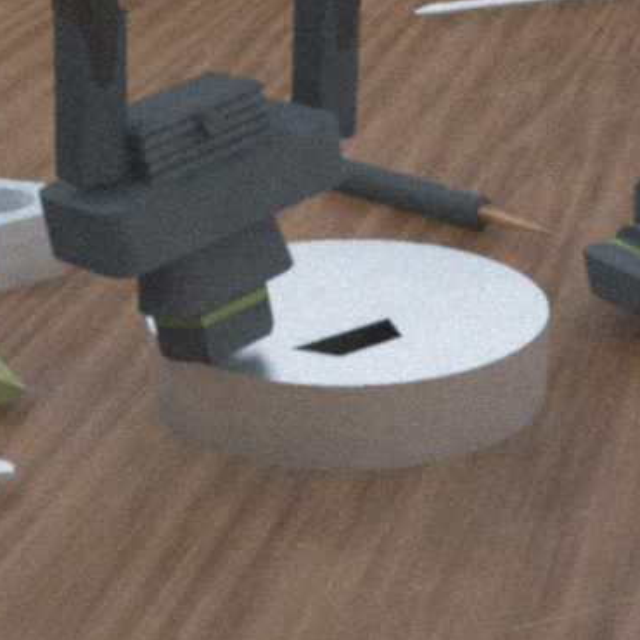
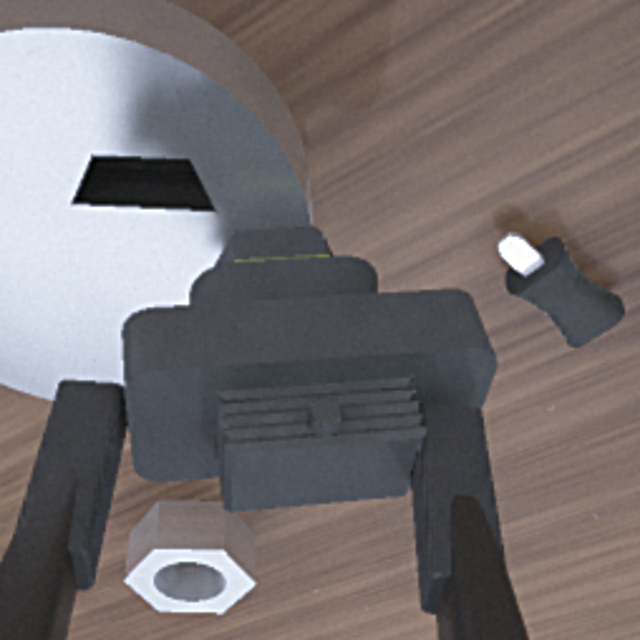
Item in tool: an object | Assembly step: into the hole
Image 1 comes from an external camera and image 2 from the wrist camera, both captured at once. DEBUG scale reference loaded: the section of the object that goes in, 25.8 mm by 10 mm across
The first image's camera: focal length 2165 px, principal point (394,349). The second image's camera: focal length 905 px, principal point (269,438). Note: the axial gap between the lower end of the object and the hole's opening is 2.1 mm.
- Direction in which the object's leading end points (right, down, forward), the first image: [0.16, 0.90, 0.42]
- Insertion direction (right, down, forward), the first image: [0.00, 0.93, 0.38]
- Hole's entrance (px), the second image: (142,183)
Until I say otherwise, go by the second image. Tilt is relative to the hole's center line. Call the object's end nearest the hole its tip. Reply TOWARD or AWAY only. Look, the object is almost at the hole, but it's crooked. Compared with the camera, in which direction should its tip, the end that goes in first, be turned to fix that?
AWAY
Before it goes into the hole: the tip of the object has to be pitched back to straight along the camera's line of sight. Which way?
Away from the lens
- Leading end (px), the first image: (229,343)
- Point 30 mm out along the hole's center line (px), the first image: (354,197)
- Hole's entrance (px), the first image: (355,339)
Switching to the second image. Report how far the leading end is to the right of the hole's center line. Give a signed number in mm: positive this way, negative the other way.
24.1
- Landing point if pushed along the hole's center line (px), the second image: (273,240)
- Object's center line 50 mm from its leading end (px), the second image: (321,468)
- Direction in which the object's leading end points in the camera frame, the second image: [-0.14, -0.79, 0.60]
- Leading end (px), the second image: (273,247)
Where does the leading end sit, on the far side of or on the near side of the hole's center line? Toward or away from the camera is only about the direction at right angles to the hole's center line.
Far side
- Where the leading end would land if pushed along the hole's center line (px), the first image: (229,353)
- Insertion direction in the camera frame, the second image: [0.00, -0.75, 0.67]
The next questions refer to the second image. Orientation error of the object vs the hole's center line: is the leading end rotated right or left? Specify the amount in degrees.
Left, 9°
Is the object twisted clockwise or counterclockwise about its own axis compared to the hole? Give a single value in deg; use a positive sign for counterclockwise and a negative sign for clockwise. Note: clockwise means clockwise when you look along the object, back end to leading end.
1
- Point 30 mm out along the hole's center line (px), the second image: (123,293)
